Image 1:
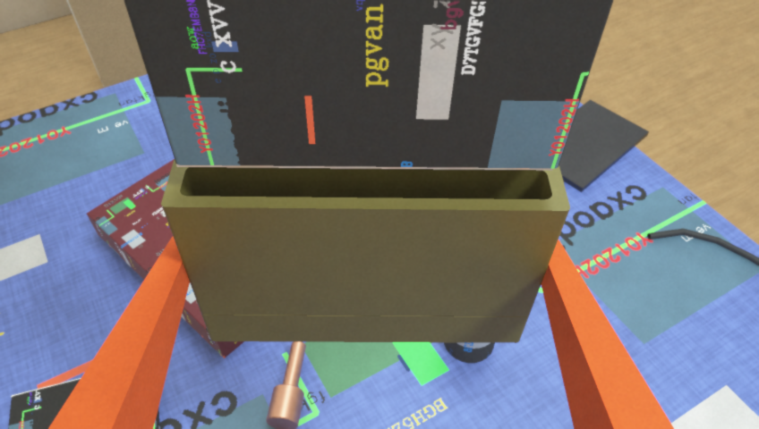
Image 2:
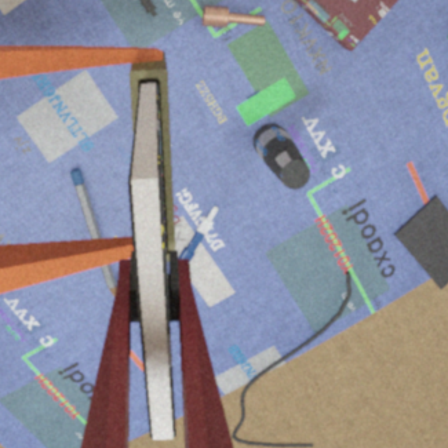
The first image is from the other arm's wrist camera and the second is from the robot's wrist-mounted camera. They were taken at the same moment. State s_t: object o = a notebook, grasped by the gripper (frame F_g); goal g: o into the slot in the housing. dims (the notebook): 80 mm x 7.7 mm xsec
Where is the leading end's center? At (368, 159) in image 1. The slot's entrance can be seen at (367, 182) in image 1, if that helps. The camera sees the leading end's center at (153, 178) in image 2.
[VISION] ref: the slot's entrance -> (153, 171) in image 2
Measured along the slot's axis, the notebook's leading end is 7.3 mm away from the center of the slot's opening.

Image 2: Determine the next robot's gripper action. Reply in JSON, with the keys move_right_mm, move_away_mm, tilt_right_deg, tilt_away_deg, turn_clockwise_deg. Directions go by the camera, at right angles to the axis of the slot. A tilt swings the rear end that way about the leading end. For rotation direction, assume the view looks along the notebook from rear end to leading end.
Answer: {"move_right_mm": 0.1, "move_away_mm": -0.2, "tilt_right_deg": 0, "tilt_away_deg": 0, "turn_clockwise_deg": 0}

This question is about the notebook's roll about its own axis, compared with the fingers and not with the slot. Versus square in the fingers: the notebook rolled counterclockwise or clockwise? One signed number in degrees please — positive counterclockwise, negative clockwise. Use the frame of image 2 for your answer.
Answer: 3
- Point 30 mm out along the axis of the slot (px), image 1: (368, 71)
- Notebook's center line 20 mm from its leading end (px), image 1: (368, 83)
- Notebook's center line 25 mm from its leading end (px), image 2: (153, 201)
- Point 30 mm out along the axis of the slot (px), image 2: (154, 198)
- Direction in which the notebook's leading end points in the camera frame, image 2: [-0.04, -0.38, 0.92]
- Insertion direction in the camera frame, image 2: [-0.04, -0.39, 0.92]
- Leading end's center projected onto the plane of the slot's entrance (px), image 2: (153, 172)
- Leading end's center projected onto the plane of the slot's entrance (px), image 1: (368, 182)
